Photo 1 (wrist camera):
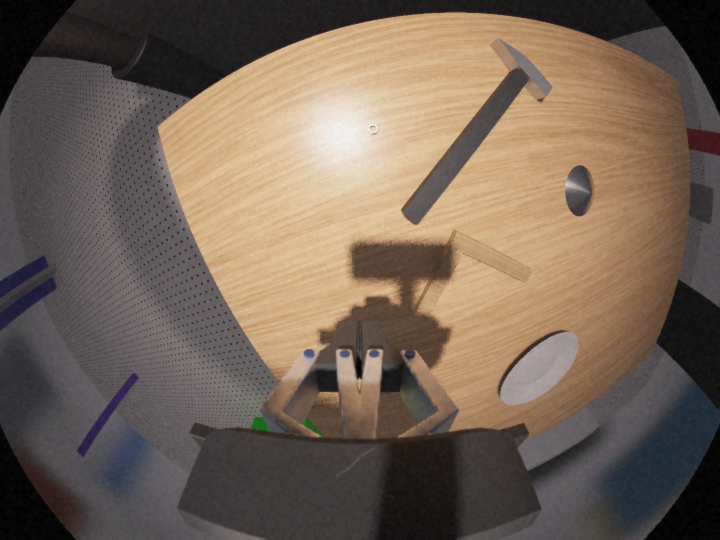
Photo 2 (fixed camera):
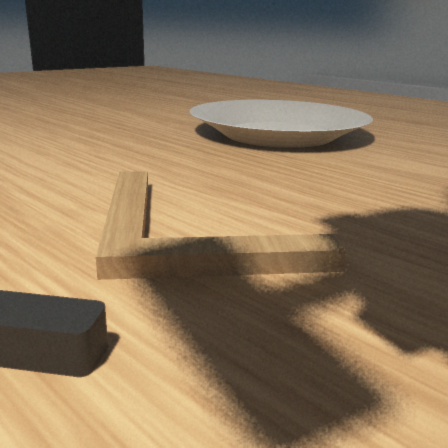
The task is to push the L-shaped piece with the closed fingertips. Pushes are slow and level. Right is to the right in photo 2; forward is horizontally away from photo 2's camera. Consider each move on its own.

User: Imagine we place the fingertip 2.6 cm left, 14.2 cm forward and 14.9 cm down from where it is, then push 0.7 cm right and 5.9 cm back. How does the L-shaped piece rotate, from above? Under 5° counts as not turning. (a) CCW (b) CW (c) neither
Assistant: b

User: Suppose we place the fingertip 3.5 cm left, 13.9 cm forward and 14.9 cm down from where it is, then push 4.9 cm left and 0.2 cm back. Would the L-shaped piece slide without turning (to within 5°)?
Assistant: No.

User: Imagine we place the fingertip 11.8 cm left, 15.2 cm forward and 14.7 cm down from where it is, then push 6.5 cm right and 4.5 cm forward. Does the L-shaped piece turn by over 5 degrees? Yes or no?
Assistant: Yes

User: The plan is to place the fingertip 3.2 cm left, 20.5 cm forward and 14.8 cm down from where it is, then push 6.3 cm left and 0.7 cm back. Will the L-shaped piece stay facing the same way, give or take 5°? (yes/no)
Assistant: no

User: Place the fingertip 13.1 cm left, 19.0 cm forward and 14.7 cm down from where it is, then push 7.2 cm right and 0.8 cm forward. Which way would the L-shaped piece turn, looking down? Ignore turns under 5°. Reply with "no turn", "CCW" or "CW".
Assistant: CW

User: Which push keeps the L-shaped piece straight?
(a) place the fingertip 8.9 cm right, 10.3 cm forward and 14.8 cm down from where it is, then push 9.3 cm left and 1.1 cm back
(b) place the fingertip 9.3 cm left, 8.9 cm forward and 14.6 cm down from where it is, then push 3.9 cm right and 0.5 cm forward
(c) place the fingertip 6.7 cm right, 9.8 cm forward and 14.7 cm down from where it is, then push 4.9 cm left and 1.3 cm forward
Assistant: (c)

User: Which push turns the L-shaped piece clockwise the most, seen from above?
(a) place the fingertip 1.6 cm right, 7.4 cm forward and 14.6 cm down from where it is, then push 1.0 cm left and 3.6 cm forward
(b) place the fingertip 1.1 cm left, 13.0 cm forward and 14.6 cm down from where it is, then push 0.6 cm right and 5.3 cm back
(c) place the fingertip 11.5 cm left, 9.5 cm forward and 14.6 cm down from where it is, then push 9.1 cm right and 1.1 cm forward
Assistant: (b)
